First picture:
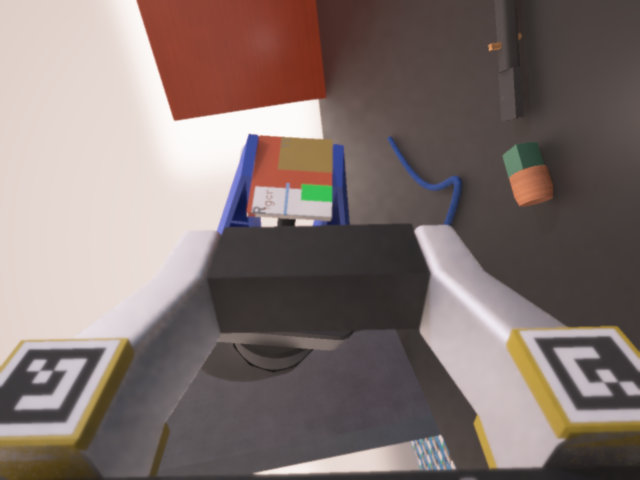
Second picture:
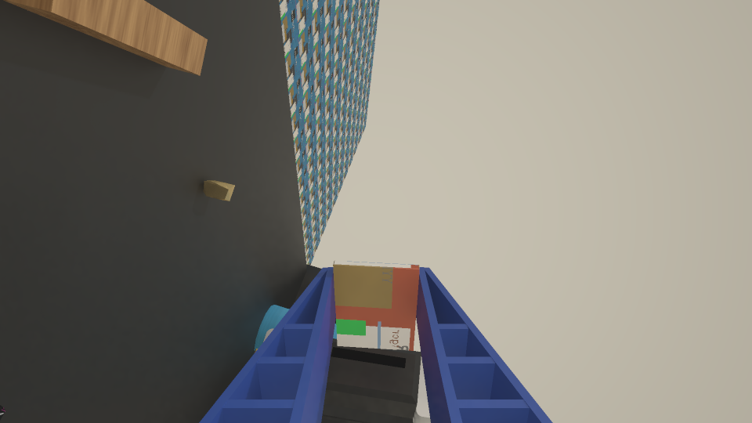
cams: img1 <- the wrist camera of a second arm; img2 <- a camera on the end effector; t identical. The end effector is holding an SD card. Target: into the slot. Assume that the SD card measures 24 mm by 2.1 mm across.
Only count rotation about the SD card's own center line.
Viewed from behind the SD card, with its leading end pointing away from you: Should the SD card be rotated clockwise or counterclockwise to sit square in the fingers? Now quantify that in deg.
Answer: counterclockwise, 4°

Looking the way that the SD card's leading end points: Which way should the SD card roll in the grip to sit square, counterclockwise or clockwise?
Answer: counterclockwise

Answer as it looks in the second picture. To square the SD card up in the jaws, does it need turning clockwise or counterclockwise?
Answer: counterclockwise
